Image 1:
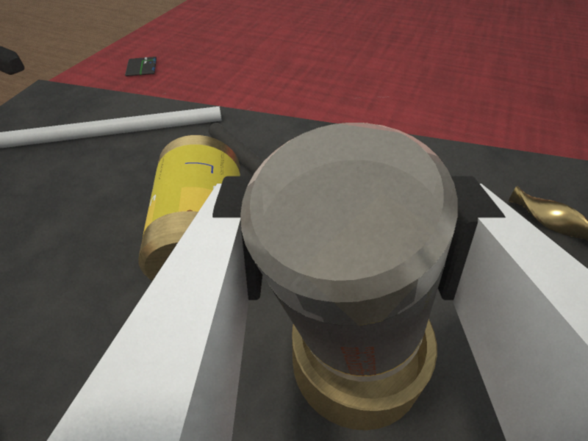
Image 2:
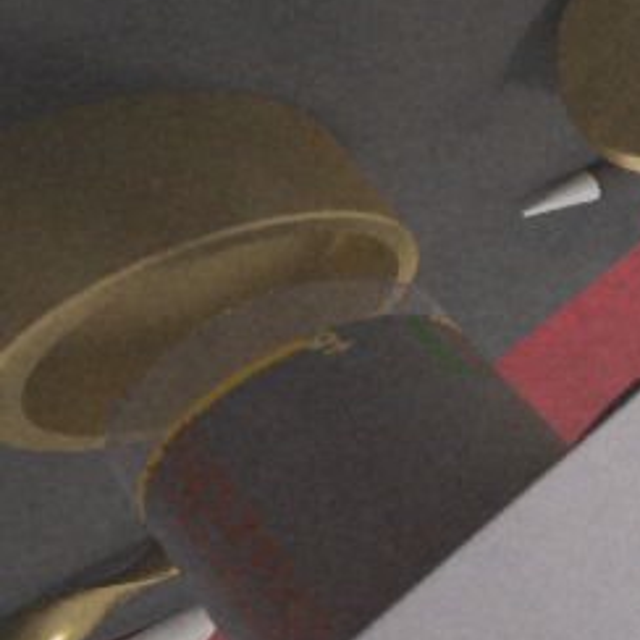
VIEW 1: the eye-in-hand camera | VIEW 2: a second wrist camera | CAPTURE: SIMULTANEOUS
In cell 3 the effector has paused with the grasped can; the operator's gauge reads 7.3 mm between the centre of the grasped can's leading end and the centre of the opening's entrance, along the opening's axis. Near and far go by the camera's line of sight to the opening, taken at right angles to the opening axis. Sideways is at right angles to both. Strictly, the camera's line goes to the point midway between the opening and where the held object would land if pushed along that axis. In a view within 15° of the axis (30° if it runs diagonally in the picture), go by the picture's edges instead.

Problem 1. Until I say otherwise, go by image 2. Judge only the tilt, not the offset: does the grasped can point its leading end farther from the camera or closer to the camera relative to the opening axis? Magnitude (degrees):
15° farther
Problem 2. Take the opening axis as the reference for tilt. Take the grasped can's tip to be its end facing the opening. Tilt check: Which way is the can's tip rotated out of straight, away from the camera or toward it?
The tip is rotated 15° away from the camera.
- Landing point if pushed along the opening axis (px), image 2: [253, 324]
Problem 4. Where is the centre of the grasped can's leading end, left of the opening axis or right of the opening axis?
Right
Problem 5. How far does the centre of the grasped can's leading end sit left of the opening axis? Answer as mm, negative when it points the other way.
-1.1
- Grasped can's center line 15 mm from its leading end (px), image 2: [368, 468]
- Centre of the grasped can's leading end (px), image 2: [292, 374]
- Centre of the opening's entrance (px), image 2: [243, 332]
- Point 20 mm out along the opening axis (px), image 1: [374, 294]
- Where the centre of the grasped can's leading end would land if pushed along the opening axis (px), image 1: [358, 333]
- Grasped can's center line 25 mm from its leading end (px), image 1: [356, 281]
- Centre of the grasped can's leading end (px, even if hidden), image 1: [361, 319]
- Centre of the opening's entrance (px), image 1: [363, 333]
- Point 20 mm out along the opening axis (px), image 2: [352, 472]
